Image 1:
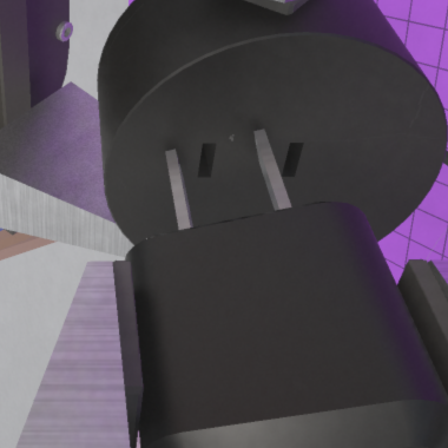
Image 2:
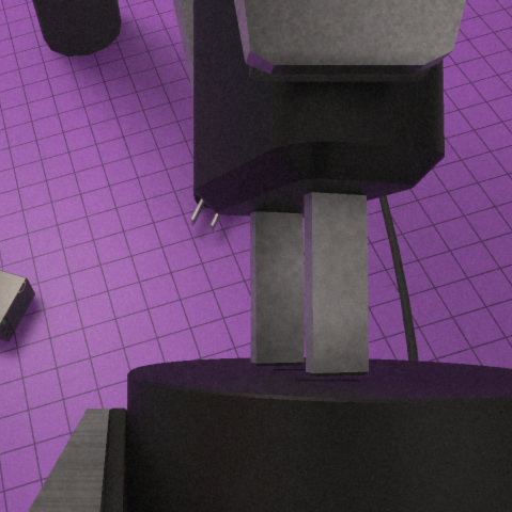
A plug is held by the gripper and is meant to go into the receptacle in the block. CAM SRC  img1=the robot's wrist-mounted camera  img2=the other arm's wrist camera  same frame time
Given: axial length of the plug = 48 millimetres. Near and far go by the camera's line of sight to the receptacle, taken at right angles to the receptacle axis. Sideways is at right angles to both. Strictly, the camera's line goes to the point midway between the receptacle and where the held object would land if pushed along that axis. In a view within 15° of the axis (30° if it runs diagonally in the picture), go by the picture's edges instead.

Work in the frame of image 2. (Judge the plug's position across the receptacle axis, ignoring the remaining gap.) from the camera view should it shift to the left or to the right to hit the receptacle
to the right

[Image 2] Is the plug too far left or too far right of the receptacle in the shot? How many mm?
Left, 0.8 mm

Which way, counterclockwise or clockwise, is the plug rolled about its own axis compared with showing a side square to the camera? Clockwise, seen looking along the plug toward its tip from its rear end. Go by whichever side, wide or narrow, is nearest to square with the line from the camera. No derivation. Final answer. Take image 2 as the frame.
counterclockwise

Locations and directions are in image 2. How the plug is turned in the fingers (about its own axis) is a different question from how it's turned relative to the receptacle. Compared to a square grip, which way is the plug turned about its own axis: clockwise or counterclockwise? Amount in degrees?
counterclockwise, 17°

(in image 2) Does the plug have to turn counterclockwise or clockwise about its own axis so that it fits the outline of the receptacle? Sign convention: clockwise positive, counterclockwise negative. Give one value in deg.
17

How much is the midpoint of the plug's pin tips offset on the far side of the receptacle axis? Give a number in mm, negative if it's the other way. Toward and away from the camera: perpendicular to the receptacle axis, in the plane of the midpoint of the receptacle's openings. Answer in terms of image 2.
-5.6
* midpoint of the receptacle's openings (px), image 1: (249, 160)
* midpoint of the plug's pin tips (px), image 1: (217, 154)
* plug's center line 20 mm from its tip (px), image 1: (244, 260)
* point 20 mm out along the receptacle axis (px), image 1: (281, 265)
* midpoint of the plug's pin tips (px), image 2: (304, 370)
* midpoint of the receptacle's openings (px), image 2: (312, 374)
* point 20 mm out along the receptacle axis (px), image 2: (310, 206)
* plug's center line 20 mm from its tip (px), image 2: (303, 189)
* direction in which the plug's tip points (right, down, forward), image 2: [0.00, 1.00, -0.04]
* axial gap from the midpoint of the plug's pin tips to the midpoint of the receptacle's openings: 1.0 mm
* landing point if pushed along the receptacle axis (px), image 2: (305, 379)
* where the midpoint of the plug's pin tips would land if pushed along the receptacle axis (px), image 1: (216, 149)

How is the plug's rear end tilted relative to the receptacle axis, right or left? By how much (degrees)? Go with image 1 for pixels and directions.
0°
